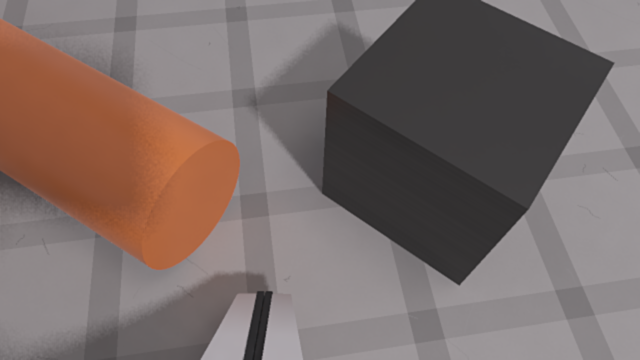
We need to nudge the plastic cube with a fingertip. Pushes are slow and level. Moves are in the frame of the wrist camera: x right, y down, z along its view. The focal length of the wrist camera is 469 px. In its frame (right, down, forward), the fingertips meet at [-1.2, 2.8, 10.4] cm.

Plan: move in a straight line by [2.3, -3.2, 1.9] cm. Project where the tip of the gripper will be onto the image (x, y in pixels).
[360, 164]

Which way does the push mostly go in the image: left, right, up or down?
up

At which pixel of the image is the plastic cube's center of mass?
[447, 137]

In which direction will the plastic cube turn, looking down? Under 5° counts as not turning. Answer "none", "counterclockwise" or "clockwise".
clockwise
